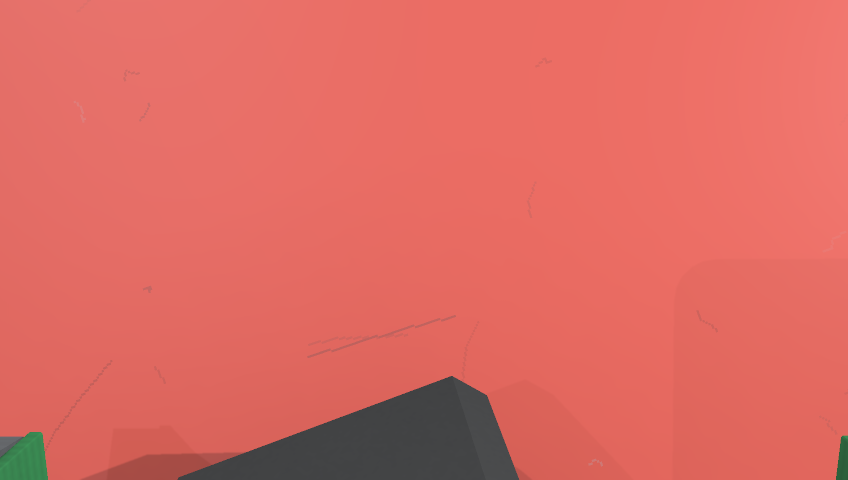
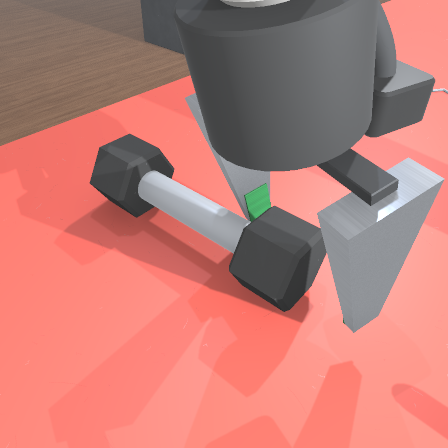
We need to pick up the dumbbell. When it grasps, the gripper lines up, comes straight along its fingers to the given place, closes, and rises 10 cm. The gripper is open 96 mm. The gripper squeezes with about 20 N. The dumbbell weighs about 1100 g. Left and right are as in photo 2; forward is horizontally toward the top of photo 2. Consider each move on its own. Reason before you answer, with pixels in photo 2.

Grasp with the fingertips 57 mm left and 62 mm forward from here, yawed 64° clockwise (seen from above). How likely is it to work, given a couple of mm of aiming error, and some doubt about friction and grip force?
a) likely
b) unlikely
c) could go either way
Open fingertips: (176, 235) and (250, 173)
Their height above the table: 18 mm
Way in: clear.
The fingers overlap it by 22 mm from their tips.
Width at the pads: 24 mm
Once gripped, the pads press on it head-on.
Weight: about 1100 g
Center of mass: (197, 212)
The pads can hold that.
Answer: a

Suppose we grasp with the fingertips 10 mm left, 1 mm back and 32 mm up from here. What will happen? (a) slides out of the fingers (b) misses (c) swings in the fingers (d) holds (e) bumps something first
Open fingertips: (250, 183) and (349, 276)
Their height above the table: 50 mm
Way in: clear.
The fingers overlap it by 3 mm from their tips.
They meet a corner or a slope.
That's too steep for friction to hold.
Answer: a

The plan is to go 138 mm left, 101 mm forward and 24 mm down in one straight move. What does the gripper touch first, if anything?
Path of the gripper's tip: (303, 261) to (123, 195)
Height above the table: 18 mm to -6 mm
After 31 mm, a finger hits the dumbbell at (290, 277).
Answer: The dumbbell
